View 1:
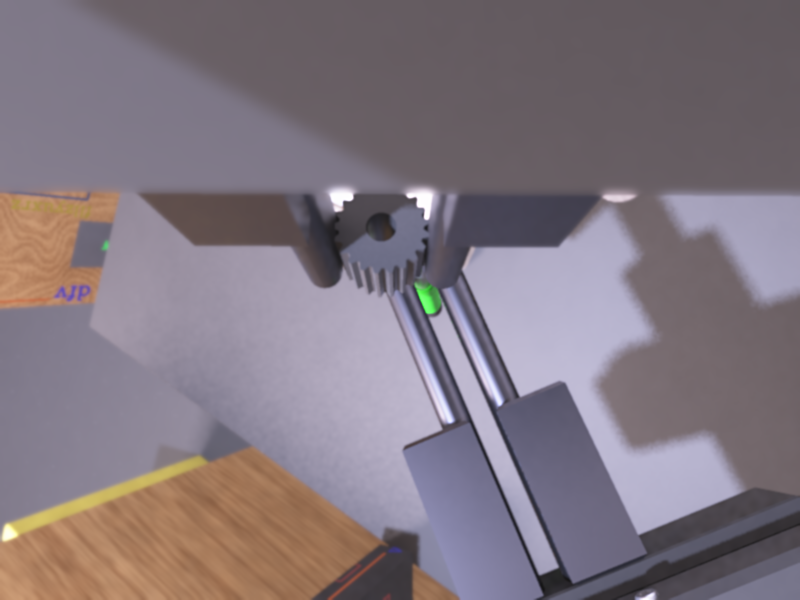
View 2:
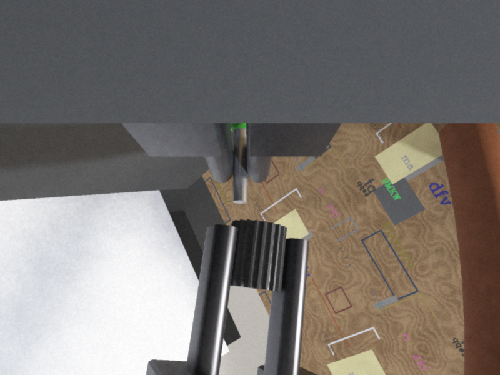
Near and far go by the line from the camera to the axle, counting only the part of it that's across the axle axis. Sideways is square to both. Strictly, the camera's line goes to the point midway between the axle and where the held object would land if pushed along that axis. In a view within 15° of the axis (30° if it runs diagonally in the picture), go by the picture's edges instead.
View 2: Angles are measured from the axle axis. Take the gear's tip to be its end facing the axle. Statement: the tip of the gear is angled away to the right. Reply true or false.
true

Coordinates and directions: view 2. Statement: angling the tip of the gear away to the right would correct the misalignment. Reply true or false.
false

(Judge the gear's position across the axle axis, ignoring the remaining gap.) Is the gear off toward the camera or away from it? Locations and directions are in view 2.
away

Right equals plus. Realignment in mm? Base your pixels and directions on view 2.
-7.1 mm

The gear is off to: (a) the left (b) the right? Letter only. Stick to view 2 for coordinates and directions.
b

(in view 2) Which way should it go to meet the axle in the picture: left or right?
Left
